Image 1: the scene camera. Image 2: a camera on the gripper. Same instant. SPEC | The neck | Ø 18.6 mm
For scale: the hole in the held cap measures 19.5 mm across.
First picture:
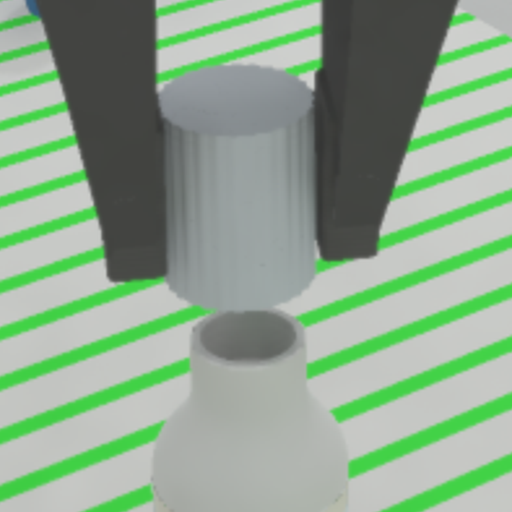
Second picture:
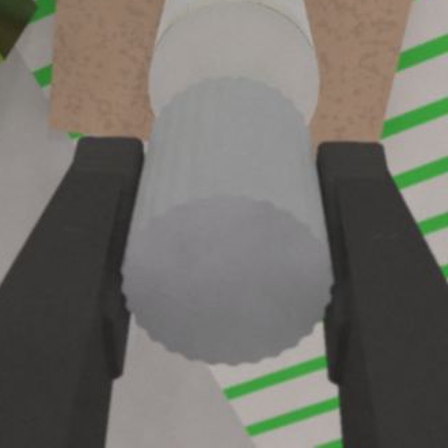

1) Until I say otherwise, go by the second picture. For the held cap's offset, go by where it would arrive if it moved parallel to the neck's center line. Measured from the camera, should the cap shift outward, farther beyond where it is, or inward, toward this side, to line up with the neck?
Outward
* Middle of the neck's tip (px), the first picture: (248, 335)
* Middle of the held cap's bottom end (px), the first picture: (240, 271)
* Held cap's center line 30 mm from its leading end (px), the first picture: (235, 102)
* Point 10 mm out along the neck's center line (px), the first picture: (247, 281)
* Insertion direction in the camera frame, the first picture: [-0.02, 0.89, 0.45]
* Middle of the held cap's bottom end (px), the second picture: (230, 149)
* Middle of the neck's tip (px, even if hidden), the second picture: (233, 149)
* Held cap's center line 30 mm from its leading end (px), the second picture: (227, 280)
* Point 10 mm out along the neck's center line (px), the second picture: (232, 183)
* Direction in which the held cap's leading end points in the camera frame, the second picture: [0.02, -0.39, 0.92]
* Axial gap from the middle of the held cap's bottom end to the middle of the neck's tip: 9 mm
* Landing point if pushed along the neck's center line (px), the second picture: (230, 121)
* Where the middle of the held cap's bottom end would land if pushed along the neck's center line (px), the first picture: (241, 318)
